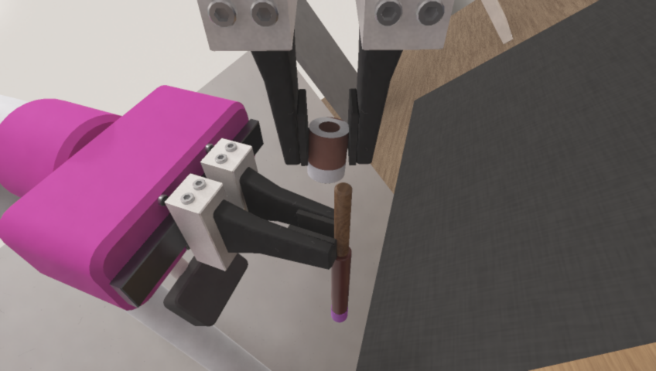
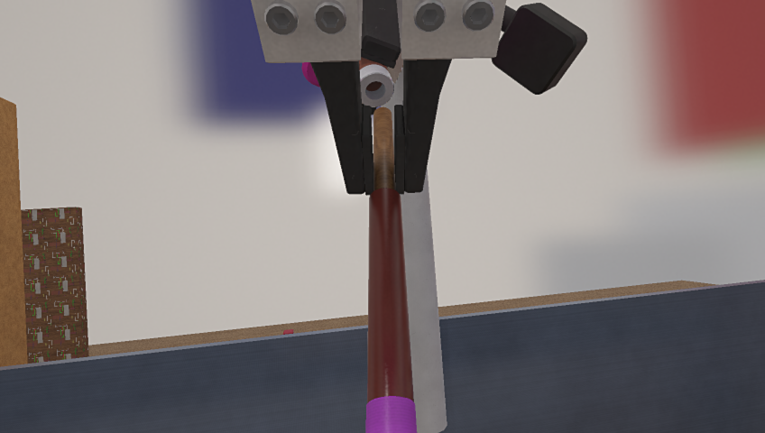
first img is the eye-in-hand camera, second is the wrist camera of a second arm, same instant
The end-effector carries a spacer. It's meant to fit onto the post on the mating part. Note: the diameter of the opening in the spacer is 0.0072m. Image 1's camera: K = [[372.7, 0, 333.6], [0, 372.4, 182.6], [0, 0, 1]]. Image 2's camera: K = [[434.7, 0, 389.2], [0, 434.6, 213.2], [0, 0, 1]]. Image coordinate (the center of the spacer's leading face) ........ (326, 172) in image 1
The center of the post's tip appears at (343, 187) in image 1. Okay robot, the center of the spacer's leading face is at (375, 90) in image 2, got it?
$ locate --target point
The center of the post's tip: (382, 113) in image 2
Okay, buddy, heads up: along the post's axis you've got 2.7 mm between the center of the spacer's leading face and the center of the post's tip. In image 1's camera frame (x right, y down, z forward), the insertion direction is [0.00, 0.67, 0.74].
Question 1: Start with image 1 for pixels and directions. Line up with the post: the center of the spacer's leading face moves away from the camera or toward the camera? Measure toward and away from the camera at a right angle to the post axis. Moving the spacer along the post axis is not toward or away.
toward
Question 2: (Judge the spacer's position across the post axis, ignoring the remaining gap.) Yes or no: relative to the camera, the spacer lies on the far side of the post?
Yes
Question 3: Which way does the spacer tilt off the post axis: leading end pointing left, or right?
left
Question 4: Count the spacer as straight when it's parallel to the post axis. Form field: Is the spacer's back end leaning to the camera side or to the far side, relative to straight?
The back end leans 9.3° to the far side.
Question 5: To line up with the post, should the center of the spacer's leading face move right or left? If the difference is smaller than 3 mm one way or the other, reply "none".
right
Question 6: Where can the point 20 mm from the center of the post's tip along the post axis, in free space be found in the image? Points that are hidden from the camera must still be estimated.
(344, 146)
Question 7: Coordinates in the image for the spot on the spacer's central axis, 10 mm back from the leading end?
(327, 149)
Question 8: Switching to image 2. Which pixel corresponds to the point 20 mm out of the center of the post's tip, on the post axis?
(381, 84)
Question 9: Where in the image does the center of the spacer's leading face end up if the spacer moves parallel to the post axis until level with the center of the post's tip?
(375, 94)
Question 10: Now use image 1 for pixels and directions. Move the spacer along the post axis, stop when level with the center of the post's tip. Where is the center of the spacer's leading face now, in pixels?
(326, 177)
